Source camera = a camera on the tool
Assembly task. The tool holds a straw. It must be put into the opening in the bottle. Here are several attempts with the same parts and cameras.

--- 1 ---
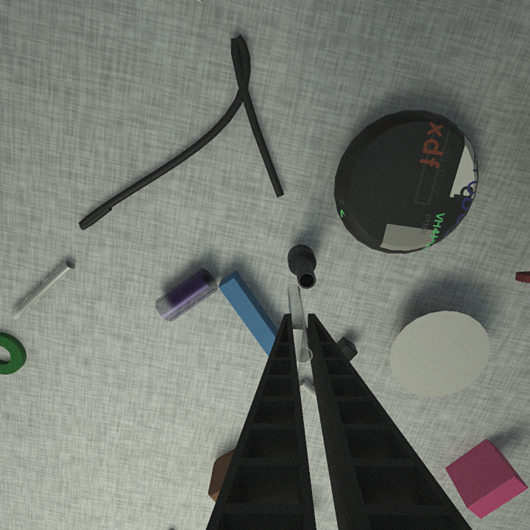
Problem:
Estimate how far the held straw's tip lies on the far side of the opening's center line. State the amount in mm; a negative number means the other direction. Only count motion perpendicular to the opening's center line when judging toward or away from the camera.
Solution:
+1.1
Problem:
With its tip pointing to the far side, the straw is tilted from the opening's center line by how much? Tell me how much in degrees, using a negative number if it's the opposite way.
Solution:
-1
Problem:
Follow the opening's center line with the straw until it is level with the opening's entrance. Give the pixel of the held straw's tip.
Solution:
(292, 284)
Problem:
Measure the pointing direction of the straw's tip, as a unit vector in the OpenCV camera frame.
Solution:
[0.03, -0.31, 0.95]
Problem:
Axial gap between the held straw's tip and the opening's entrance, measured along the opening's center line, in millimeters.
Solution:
9.5 mm

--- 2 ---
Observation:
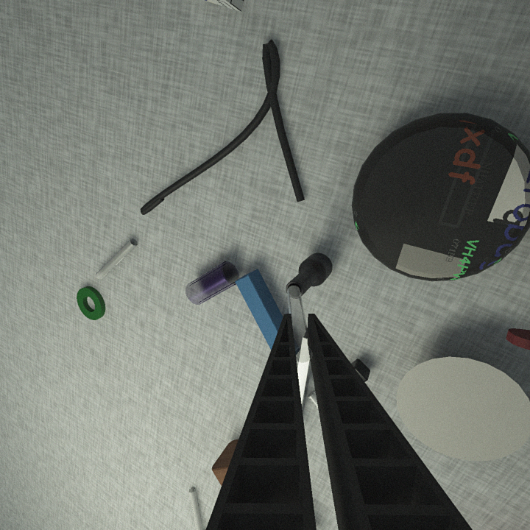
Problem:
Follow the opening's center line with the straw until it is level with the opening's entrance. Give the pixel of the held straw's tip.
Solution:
(295, 290)
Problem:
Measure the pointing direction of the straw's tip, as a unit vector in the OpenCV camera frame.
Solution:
[0.03, -0.30, 0.96]
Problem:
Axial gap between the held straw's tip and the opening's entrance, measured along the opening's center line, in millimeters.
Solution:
2.4 mm

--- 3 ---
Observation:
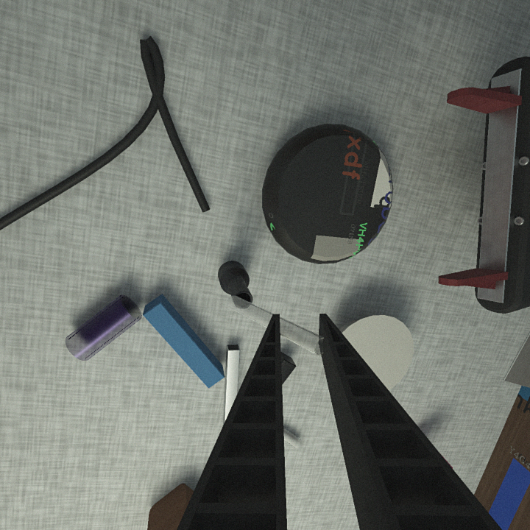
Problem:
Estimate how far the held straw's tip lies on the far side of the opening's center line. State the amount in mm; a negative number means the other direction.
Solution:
-2.2
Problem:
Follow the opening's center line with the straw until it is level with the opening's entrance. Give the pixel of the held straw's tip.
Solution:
(232, 300)
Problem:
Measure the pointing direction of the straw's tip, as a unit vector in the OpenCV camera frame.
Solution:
[-0.60, -0.18, 0.77]
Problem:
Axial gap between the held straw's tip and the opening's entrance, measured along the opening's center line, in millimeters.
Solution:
1.9 mm

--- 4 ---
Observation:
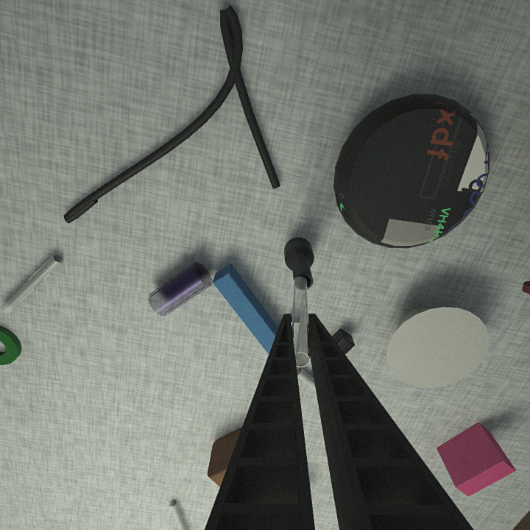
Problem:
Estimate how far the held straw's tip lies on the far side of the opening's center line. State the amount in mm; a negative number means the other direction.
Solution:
-0.6
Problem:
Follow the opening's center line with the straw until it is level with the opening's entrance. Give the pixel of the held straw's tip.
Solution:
(300, 281)
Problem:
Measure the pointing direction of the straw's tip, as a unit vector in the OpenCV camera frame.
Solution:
[0.09, -0.41, 0.91]
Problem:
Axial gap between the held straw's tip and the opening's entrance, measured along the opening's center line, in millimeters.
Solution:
1.0 mm

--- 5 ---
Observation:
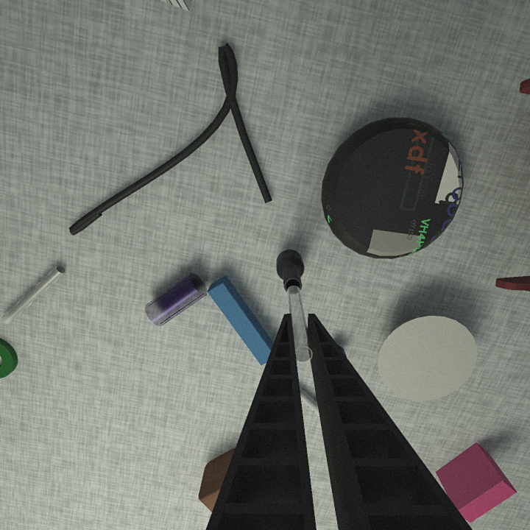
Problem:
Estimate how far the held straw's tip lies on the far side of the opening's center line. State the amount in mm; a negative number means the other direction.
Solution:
0.0
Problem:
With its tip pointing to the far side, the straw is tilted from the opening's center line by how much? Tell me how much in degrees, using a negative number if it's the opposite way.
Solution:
0
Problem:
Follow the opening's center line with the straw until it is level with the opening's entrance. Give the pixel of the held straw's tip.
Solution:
(292, 285)
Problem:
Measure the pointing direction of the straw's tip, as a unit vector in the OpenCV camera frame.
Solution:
[0.03, -0.30, 0.96]
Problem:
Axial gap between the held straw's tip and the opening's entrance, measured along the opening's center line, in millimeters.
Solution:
10.2 mm

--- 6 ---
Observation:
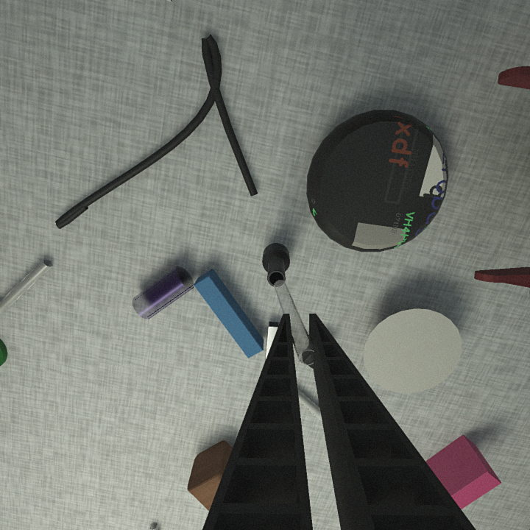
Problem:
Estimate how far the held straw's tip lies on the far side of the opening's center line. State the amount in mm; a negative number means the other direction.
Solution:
+0.2
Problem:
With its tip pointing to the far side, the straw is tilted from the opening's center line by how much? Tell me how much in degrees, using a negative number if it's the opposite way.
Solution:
-4
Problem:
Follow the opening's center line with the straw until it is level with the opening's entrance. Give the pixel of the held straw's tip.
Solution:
(279, 279)
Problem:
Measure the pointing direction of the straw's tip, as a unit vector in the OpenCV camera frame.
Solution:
[-0.12, -0.37, 0.92]
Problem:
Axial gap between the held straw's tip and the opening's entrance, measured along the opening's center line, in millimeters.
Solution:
12.7 mm

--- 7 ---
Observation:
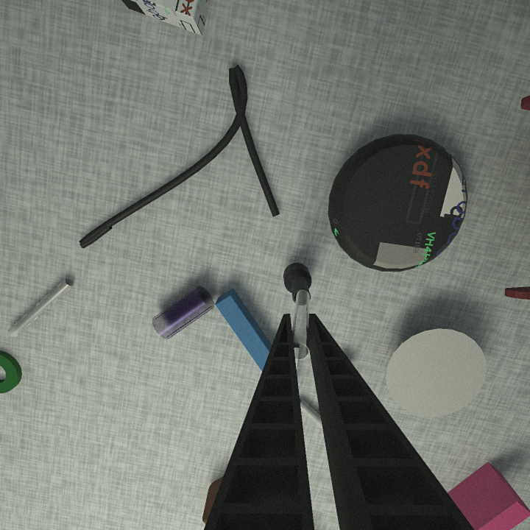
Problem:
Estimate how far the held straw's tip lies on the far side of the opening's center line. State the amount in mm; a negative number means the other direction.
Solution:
-4.1
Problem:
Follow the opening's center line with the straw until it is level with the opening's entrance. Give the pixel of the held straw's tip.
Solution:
(301, 291)
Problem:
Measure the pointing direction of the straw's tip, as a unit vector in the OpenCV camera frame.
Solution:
[0.13, -0.24, 0.96]
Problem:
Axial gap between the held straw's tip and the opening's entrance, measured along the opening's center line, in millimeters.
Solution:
9.9 mm

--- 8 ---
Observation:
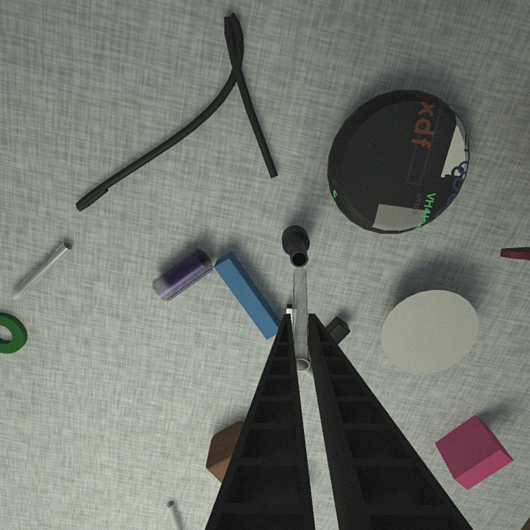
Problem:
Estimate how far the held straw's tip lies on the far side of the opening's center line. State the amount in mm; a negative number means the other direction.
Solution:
+1.6
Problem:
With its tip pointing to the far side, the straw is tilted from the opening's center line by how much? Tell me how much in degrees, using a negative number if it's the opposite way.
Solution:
-12
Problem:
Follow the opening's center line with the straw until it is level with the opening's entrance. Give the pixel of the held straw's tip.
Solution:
(297, 261)
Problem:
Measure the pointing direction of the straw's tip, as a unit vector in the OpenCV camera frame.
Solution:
[0.09, -0.54, 0.84]
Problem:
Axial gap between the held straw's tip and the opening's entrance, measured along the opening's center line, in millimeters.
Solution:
20.5 mm
